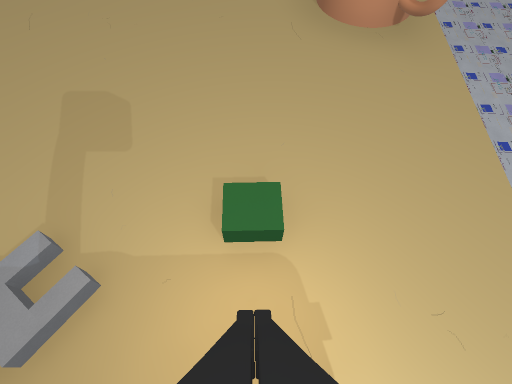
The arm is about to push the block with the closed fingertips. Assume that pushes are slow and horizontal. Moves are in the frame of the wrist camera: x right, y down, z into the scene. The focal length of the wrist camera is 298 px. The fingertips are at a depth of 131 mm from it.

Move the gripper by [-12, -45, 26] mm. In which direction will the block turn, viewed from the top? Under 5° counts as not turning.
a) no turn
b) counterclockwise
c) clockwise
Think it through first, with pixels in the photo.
The push goes from [254, 322] to [231, 215].
In the photo, it goes mostly up.
The center of mass is at [252, 211].
The push's line passes left of the center of mass.
Pushing up, left of the center of mass, turns it clockwise.
Answer: c
